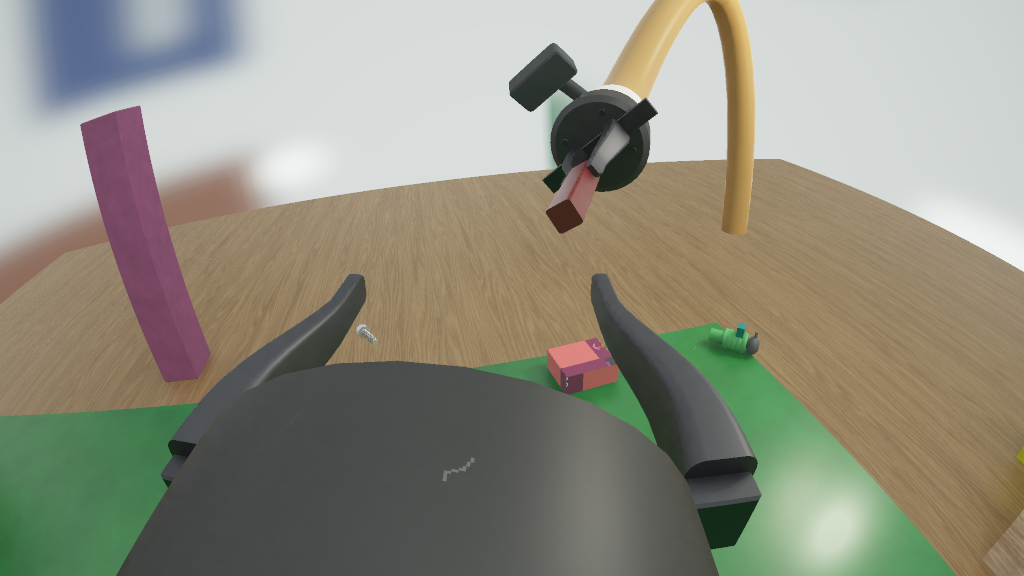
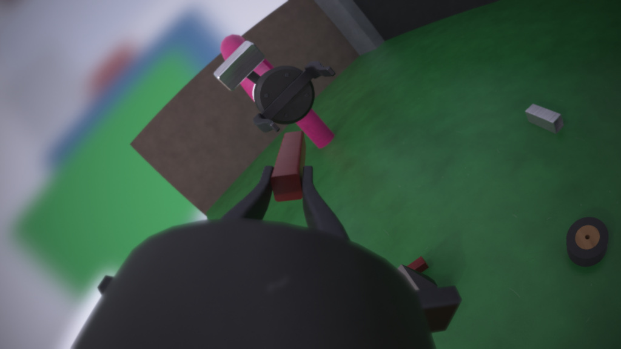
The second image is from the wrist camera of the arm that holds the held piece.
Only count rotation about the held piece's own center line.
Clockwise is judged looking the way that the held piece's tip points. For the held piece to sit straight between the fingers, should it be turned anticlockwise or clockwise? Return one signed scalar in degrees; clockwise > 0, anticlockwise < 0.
8
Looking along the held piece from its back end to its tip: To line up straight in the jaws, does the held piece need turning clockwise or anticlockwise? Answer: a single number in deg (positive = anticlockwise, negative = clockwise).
-8
